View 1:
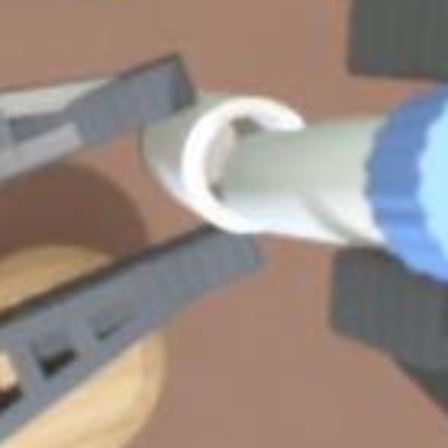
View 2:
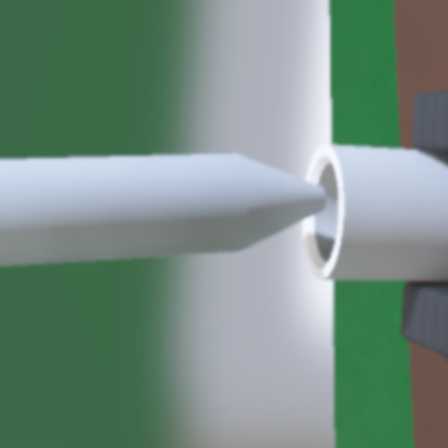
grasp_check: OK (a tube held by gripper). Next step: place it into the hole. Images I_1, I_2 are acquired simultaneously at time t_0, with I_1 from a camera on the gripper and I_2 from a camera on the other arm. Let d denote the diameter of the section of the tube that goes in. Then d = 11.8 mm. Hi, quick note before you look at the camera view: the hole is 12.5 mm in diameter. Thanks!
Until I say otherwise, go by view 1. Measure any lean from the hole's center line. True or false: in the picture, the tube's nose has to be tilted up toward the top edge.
True

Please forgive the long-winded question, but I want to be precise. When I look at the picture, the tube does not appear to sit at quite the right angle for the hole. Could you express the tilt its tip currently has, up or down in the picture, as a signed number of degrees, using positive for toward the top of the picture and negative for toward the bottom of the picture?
-5°

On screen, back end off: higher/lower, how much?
Higher, 5°

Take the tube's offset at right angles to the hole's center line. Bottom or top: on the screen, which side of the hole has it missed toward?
bottom
